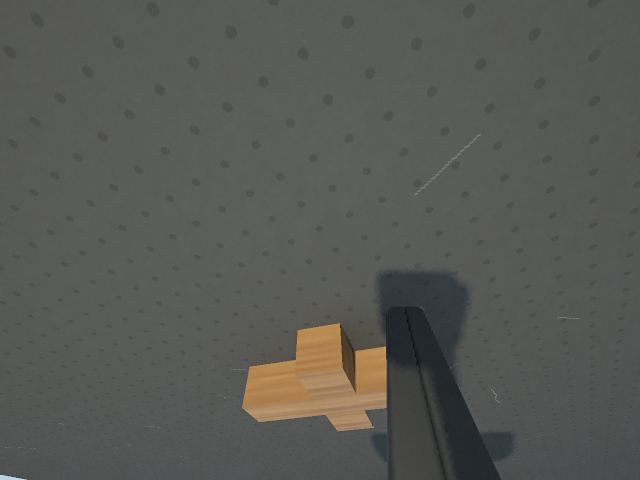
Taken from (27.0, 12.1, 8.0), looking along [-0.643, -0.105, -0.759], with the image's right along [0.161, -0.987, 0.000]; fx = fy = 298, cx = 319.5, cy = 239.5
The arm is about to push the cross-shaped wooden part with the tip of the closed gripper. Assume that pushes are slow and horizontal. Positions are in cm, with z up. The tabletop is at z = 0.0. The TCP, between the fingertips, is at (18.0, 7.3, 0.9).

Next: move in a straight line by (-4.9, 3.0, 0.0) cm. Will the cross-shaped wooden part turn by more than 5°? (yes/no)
yes

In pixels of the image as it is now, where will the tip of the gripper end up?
(310, 363)

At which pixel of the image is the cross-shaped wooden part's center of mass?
(338, 383)

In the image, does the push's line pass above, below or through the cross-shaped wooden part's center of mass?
Above it

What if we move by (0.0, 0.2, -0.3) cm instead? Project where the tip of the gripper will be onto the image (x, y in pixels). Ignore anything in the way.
(396, 302)

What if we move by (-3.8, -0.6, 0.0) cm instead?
(388, 358)

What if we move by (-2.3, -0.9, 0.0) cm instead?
(405, 341)

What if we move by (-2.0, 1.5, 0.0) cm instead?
(355, 333)

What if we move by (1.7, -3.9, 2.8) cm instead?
(566, 364)
